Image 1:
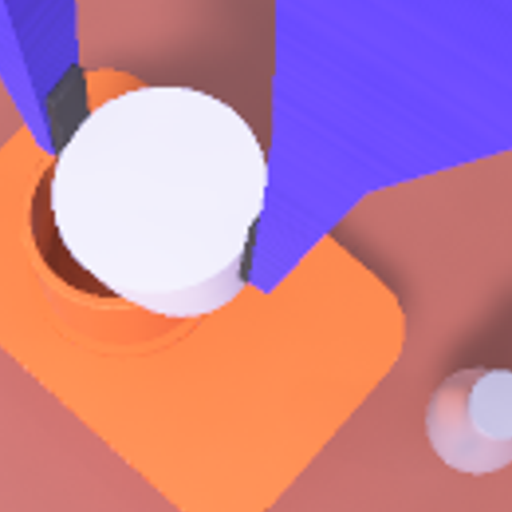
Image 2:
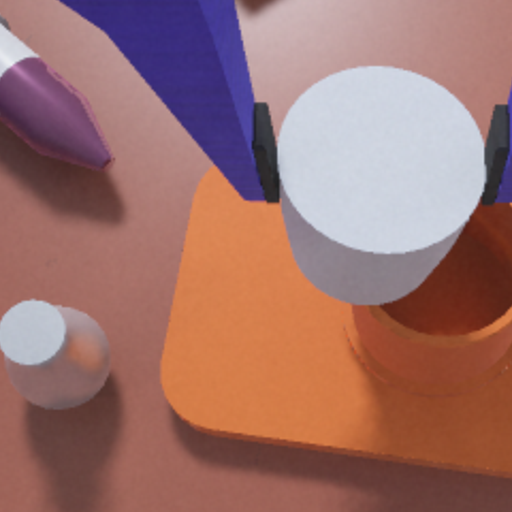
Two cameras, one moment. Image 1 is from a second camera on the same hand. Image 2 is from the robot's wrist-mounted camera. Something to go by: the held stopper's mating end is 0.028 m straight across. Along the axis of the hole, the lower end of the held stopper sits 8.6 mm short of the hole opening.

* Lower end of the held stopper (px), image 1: (184, 241)
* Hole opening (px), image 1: (116, 213)
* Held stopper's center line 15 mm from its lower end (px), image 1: (170, 211)
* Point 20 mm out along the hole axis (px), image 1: (108, 170)
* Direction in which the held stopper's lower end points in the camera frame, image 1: [0.17, 0.17, 0.97]
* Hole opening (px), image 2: (444, 254)
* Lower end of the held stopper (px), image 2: (364, 235)
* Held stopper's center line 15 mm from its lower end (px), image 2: (374, 192)
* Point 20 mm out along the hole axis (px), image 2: (452, 208)
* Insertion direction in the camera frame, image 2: [0.01, 0.25, 0.97]
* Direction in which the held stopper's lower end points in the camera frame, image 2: [-0.10, 0.33, 0.94]
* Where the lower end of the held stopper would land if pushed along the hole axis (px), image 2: (364, 254)
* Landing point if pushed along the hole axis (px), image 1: (184, 257)
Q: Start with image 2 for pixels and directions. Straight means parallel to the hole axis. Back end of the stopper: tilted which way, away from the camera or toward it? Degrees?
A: Away from the camera, 5°
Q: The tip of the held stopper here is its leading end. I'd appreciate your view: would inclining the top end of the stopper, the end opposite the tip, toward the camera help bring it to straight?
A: Yes
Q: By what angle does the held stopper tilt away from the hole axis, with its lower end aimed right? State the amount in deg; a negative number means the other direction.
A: -6
